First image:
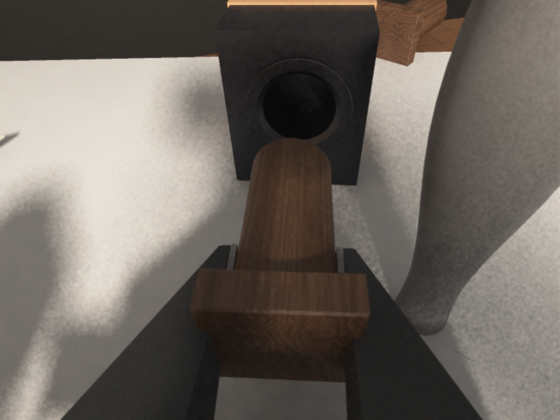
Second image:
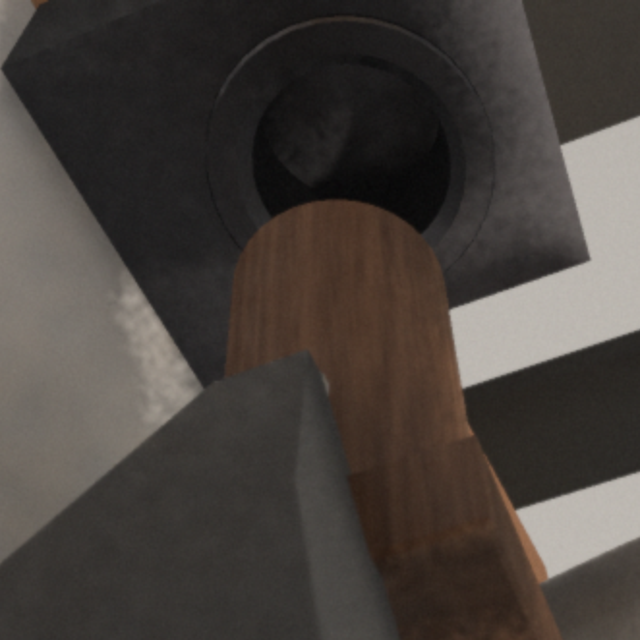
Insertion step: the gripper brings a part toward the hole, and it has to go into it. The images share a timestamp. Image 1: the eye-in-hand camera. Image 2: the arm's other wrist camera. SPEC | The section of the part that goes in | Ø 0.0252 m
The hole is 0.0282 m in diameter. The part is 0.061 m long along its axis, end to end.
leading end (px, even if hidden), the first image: [291, 168]
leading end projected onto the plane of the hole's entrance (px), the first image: [298, 116]
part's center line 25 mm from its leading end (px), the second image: [345, 426]
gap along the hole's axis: 31.1 mm
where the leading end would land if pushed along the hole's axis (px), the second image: [338, 180]
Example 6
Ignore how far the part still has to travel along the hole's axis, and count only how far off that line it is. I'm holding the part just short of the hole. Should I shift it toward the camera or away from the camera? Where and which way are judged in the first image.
I should shift it toward the camera.
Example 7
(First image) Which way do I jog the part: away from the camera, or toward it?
toward
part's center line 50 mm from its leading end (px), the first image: [283, 304]
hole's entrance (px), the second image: [352, 175]
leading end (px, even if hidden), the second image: [340, 293]
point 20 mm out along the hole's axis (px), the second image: [354, 243]
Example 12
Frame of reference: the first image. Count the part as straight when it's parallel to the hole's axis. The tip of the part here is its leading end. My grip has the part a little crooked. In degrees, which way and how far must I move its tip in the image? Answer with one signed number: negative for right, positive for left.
-2.7°
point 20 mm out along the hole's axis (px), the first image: [294, 142]
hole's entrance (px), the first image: [298, 111]
